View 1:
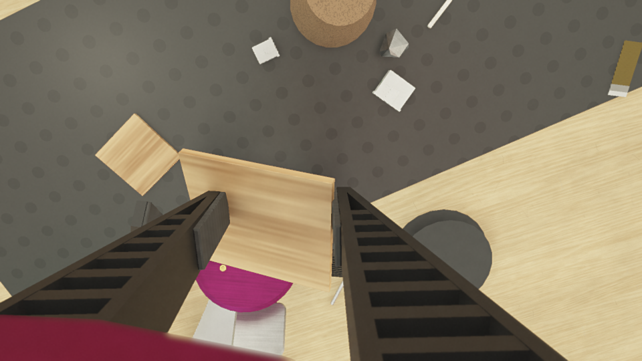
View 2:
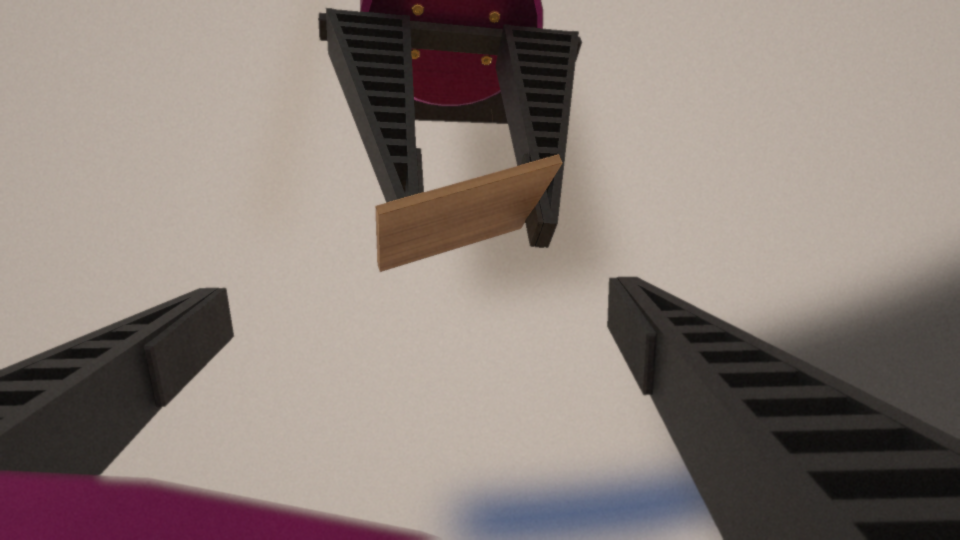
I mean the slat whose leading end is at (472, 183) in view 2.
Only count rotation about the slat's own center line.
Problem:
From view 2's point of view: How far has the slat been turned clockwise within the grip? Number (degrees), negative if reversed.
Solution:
-18
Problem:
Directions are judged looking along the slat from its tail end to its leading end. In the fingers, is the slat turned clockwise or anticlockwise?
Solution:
Clockwise
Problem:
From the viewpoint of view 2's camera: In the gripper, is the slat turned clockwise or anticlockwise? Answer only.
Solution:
Anticlockwise
